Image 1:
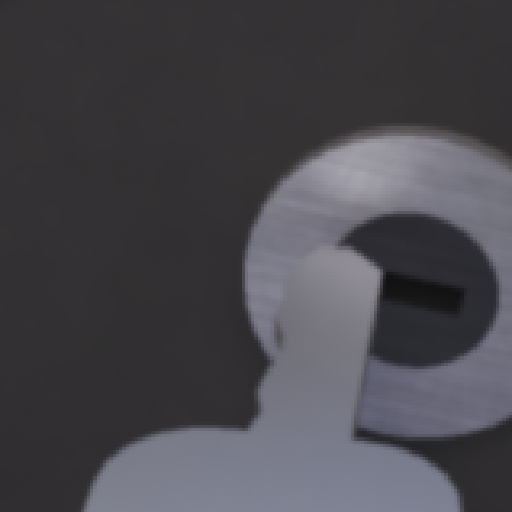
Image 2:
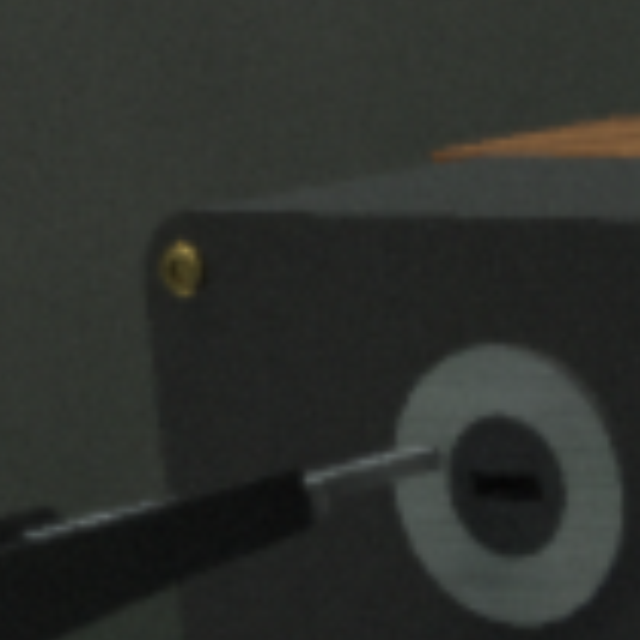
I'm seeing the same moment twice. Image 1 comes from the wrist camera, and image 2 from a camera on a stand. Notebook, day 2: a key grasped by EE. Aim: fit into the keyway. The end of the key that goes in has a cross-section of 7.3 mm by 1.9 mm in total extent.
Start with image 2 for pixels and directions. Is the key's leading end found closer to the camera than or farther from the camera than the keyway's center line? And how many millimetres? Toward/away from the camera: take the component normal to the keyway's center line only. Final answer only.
farther, 5.0 mm

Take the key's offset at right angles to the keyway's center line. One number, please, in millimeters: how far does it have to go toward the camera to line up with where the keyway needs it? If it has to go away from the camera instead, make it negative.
+5.0 mm

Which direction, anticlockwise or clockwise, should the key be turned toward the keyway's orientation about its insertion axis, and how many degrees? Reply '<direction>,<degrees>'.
clockwise,8.1

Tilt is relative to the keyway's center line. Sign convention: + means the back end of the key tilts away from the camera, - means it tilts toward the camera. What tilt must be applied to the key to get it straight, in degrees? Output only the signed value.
+1.9
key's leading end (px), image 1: [335, 258]
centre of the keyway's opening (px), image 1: [411, 291]
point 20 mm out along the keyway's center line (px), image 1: [377, 441]
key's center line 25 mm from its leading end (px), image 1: [290, 455]
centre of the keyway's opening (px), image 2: [506, 486]
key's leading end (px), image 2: [429, 456]
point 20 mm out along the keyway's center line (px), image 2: [366, 524]
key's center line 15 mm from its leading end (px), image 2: [327, 484]
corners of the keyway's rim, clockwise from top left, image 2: [470, 471], [540, 475], [542, 501], [473, 498]
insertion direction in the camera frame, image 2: [0.45, -0.26, 0.85]
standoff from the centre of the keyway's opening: 3.2 mm
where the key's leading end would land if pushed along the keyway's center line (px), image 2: [451, 450]
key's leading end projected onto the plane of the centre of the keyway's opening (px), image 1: [342, 238]

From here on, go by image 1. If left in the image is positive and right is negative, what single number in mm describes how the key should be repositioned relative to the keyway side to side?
-6.0 mm

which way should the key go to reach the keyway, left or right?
right
